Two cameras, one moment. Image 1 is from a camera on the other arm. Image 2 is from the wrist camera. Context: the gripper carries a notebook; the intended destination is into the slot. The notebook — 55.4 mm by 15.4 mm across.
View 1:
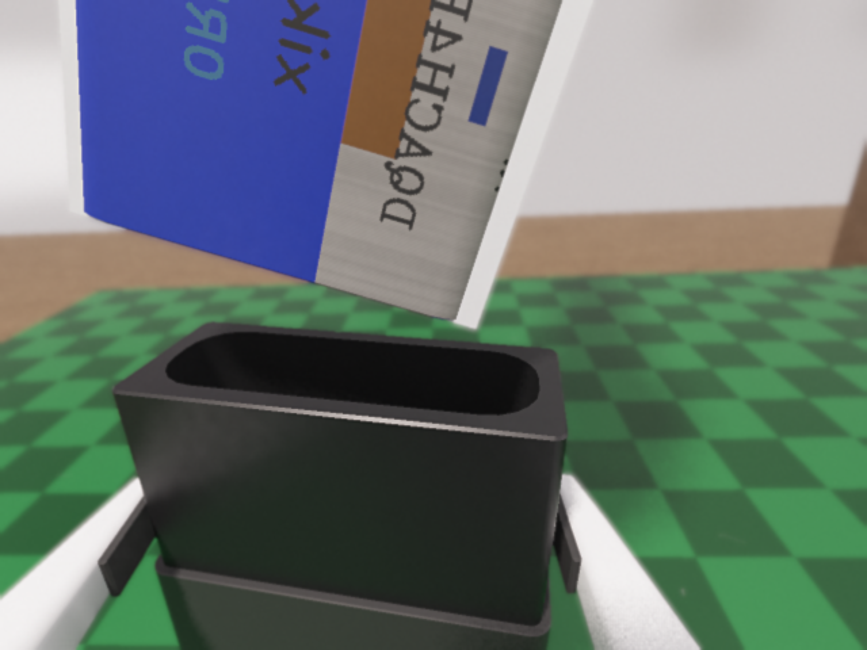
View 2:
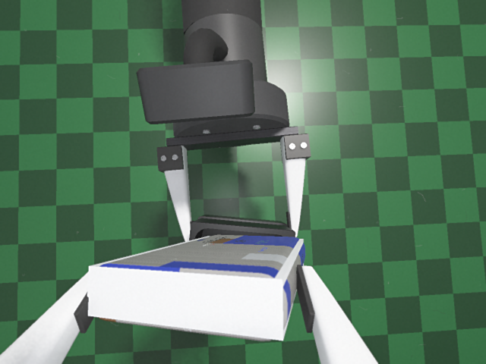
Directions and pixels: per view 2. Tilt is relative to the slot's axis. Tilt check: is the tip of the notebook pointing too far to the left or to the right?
right

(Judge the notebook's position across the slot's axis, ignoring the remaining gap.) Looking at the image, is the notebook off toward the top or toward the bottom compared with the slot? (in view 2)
It's off toward the top of the image.

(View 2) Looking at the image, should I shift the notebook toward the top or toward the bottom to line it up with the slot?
Shift it toward the bottom of the image.

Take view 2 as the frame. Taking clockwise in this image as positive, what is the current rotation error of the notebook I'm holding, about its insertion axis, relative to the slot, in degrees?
-5°

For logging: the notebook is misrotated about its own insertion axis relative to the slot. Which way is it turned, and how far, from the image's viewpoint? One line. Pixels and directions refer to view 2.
counterclockwise 5 degrees

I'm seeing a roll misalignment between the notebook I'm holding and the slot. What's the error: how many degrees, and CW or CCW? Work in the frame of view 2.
5° CCW

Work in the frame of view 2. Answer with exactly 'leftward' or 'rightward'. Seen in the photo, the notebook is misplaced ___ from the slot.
rightward

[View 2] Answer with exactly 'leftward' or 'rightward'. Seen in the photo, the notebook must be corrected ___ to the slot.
leftward
